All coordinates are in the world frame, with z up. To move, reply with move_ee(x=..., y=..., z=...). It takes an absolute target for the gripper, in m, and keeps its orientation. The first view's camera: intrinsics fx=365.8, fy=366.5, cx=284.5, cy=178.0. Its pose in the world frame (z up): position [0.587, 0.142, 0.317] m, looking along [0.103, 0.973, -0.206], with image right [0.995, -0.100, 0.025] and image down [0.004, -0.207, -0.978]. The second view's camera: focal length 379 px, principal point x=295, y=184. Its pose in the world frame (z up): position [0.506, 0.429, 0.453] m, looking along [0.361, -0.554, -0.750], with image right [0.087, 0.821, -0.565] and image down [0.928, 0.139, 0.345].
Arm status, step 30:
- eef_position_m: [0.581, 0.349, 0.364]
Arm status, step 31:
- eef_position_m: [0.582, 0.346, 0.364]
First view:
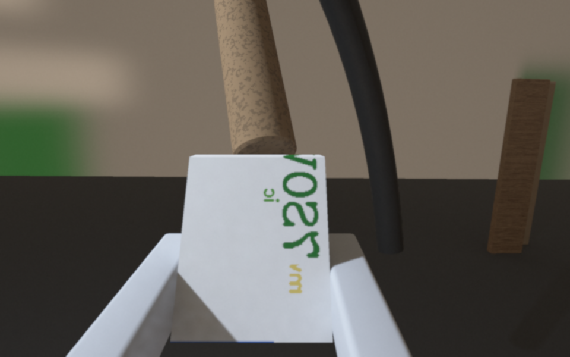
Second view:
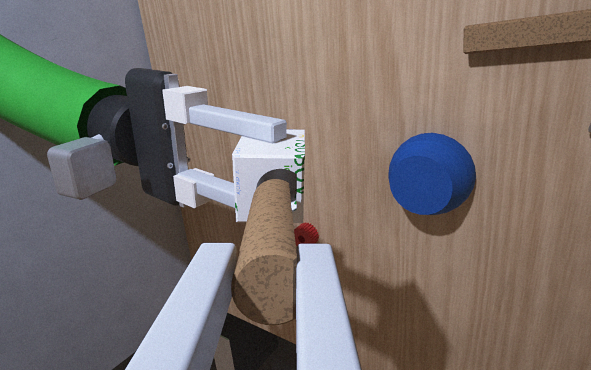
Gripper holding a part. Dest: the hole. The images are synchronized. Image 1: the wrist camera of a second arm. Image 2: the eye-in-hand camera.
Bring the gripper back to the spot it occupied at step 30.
move_ee(x=0.581, y=0.349, z=0.364)

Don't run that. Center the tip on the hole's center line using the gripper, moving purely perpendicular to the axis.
move_ee(x=0.582, y=0.348, z=0.363)
